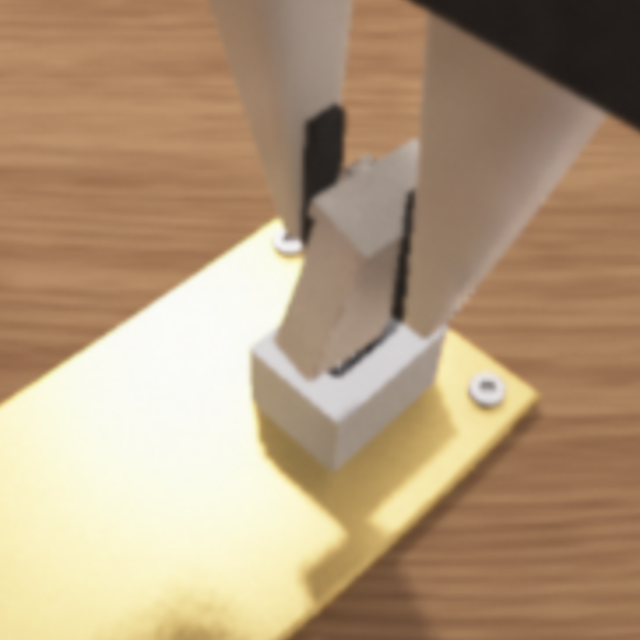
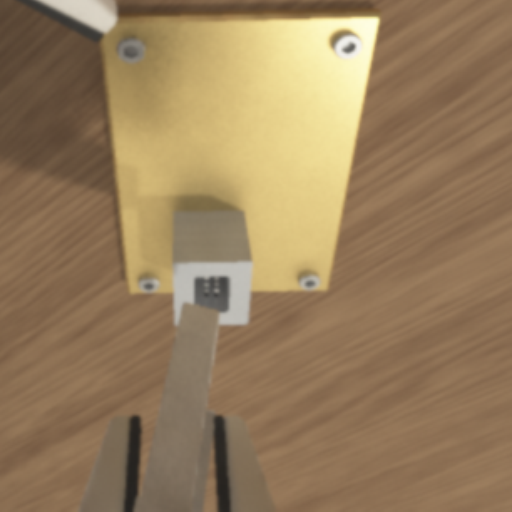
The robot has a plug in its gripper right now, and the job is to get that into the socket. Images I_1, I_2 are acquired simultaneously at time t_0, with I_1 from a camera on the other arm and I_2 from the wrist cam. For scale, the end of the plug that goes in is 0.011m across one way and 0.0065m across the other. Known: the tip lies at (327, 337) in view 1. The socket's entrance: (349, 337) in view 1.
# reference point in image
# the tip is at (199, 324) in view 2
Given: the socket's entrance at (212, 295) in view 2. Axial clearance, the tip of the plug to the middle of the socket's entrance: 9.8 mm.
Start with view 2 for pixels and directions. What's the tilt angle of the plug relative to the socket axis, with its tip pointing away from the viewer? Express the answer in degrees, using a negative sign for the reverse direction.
0.0
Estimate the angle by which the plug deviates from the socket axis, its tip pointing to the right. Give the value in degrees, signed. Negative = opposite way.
13.3
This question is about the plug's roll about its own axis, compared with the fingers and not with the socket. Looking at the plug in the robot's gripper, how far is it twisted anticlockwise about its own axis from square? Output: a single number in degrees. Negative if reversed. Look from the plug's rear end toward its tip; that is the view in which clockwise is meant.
-2.9
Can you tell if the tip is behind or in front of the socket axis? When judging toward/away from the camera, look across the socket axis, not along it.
In front
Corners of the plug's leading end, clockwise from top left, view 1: (269, 340), (345, 291), (383, 333), (307, 386)
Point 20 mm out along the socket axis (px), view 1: (360, 224)
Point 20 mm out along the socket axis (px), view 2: (220, 418)
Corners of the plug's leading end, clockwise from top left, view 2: (182, 300), (221, 310), (215, 346), (179, 336)
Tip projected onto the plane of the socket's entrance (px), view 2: (197, 271)
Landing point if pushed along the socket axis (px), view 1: (323, 387)
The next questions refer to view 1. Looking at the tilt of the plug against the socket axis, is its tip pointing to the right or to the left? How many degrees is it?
10.5° left
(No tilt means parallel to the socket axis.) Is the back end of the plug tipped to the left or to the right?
right
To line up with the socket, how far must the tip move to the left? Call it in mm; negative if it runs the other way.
-2.6
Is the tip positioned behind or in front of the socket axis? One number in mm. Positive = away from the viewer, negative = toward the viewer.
-7.6
